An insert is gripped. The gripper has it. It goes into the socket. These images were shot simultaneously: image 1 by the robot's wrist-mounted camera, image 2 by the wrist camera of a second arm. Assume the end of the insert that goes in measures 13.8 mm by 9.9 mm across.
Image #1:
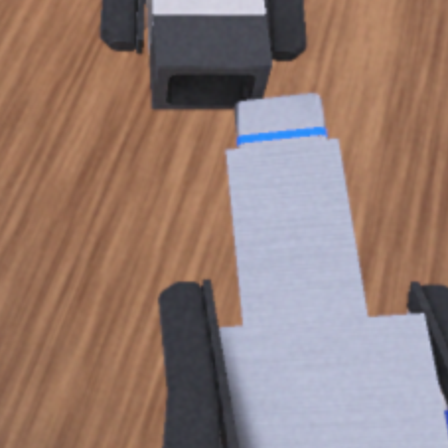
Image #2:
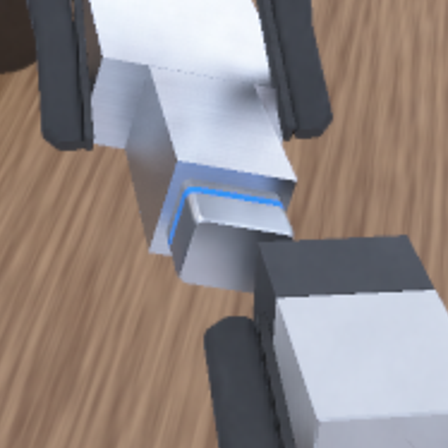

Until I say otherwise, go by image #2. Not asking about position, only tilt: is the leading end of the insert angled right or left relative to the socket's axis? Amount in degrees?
Right, 1°
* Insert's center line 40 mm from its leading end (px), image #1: (314, 378)
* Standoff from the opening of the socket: 4 mm
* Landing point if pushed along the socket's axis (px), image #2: (243, 281)
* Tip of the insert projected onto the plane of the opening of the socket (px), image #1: (275, 86)
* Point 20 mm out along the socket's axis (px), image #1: (220, 207)
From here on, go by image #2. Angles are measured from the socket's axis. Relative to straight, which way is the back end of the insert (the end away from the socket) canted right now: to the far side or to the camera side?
Far side
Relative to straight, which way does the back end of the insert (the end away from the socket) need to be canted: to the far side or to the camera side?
Camera side
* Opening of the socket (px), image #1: (210, 89)
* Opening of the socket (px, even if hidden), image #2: (327, 284)
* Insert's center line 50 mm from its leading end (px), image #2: (172, 67)
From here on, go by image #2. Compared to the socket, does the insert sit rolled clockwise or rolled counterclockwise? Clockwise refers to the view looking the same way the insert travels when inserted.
Counterclockwise
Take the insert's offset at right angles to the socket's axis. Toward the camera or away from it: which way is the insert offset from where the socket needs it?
Toward
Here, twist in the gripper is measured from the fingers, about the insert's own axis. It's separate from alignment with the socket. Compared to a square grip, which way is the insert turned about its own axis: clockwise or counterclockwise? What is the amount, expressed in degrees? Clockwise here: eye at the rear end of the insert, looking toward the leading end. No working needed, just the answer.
Counterclockwise, 15°
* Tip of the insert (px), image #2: (236, 258)
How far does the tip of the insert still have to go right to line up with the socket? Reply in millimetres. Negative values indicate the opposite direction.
+10
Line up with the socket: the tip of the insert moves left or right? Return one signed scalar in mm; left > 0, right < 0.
-10
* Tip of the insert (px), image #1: (278, 109)
